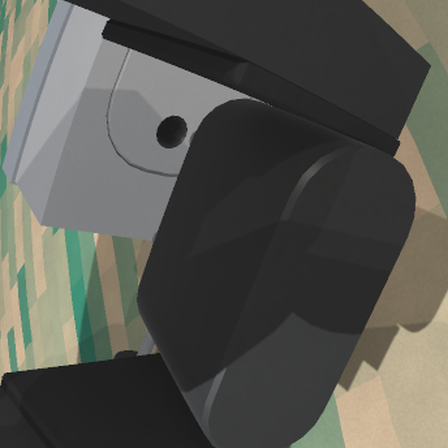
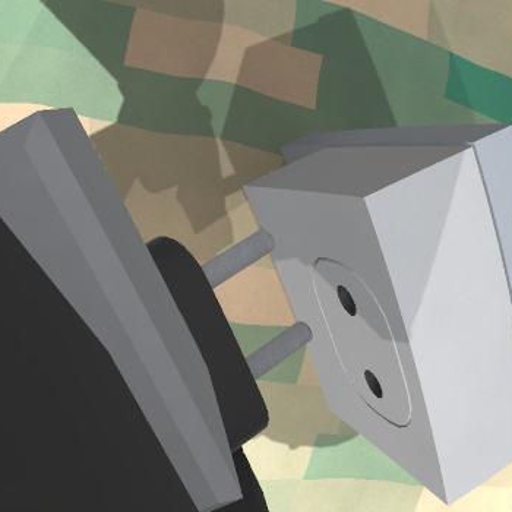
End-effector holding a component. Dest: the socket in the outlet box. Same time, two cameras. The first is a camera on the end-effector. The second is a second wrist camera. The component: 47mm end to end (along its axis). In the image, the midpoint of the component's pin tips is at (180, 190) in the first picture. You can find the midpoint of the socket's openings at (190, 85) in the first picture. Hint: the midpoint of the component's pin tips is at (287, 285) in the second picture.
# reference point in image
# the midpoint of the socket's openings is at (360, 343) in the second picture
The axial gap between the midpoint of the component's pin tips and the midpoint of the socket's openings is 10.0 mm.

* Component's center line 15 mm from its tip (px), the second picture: (223, 328)
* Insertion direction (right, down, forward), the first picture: [-0.64, -0.48, 0.60]
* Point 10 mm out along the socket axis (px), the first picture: (217, 97)
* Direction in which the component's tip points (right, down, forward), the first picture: [-0.51, -0.42, 0.75]

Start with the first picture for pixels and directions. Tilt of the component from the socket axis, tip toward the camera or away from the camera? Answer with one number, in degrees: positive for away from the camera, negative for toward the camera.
11
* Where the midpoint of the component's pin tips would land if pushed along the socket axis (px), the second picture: (332, 262)

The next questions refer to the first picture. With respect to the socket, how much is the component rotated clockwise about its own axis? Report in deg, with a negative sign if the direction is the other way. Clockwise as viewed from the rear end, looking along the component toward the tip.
1
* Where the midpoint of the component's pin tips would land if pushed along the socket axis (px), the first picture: (157, 171)
